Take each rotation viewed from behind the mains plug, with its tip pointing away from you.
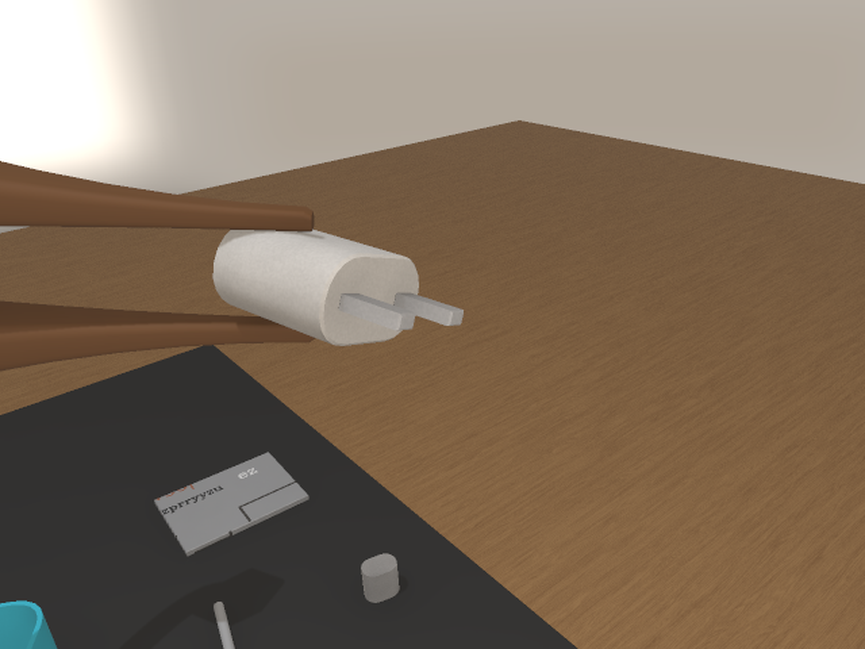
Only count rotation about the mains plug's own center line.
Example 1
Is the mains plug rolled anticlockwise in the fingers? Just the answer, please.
yes
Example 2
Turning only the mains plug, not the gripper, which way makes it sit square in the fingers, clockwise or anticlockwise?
clockwise
